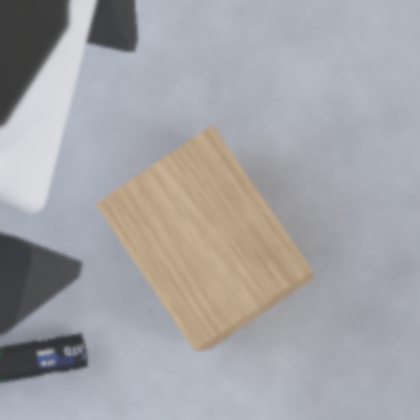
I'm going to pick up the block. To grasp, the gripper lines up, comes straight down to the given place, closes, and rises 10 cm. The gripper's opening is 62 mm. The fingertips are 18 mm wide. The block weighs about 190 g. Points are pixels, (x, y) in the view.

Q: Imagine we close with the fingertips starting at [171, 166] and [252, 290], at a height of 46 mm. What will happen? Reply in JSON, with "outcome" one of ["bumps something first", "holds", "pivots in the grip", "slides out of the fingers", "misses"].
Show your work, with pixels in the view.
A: Way in: a finger hits the block at [234, 297].
Answer: {"outcome": "bumps something first"}
